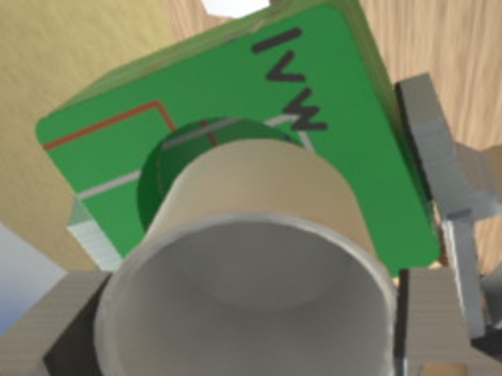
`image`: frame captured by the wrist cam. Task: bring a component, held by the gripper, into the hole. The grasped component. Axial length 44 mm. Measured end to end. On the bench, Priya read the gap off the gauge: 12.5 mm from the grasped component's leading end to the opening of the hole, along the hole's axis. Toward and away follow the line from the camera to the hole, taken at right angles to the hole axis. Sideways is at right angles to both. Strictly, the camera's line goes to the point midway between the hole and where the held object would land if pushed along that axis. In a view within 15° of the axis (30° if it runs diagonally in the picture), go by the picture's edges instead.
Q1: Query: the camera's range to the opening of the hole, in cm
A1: 16.7 cm

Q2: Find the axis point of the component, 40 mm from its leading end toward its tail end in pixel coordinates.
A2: (260, 335)

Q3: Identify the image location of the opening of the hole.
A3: (240, 215)

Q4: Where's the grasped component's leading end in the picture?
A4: (266, 231)

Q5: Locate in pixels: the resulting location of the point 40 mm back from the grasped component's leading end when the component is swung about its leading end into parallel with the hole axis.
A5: (229, 337)

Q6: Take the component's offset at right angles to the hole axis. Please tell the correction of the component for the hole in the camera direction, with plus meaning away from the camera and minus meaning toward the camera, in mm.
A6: +5.2 mm

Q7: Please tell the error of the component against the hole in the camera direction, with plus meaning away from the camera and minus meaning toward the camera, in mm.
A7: -5.2 mm

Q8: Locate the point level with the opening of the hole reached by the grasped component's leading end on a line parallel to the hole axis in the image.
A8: (274, 208)

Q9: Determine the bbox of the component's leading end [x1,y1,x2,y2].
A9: [164, 138, 361, 311]

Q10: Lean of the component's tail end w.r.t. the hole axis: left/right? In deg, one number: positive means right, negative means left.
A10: 7

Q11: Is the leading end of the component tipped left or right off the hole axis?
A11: Left
